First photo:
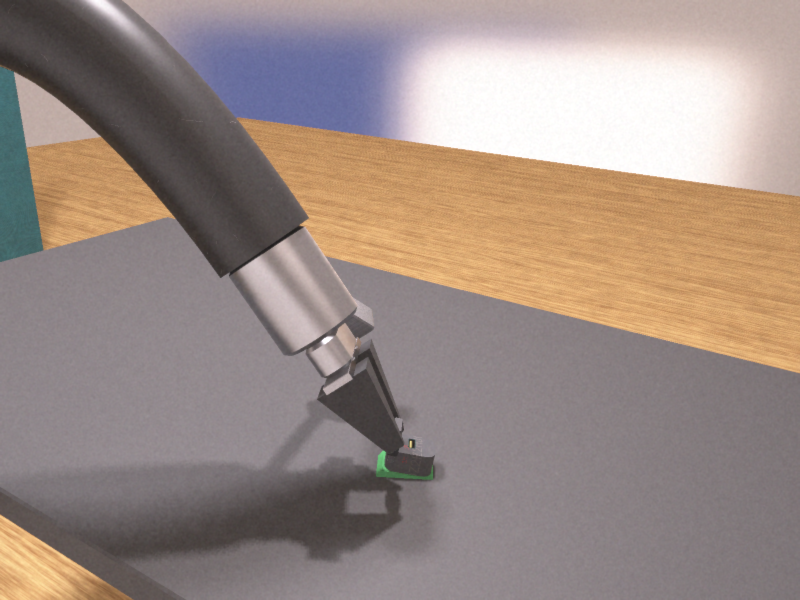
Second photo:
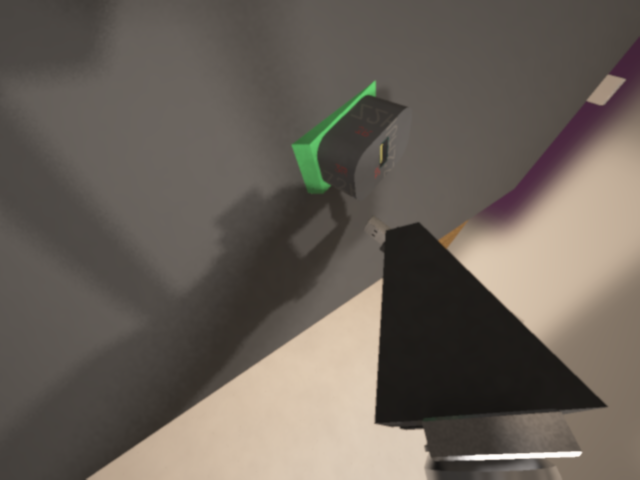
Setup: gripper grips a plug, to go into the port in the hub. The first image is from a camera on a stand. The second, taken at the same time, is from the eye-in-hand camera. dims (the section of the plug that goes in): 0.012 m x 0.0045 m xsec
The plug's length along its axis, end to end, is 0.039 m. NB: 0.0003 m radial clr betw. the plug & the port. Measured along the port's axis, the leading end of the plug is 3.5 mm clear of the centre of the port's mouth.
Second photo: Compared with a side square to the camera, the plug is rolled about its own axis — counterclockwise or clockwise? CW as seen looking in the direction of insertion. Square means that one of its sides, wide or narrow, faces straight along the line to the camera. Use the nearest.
clockwise
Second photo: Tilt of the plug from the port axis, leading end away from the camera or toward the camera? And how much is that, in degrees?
13° toward
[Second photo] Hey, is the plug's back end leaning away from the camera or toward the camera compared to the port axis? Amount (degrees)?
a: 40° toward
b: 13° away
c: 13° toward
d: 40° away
b
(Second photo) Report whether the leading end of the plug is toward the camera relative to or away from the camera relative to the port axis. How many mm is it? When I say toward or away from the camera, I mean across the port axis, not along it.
14.9 mm away
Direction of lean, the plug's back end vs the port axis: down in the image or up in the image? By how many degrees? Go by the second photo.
9° down
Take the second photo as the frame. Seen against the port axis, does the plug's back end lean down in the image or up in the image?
down
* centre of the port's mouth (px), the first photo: (411, 443)
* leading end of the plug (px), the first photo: (390, 456)
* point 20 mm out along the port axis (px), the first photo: (416, 423)
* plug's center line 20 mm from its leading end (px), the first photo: (394, 440)
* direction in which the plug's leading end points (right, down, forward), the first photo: [-0.15, 0.77, 0.62]
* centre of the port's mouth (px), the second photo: (383, 153)
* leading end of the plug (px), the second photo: (367, 222)
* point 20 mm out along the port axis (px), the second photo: (428, 172)
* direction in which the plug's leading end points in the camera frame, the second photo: [-0.75, -0.63, 0.19]
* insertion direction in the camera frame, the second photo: [-0.73, -0.52, 0.44]
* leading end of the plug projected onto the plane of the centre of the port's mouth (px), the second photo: (362, 219)
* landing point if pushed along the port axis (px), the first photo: (390, 460)
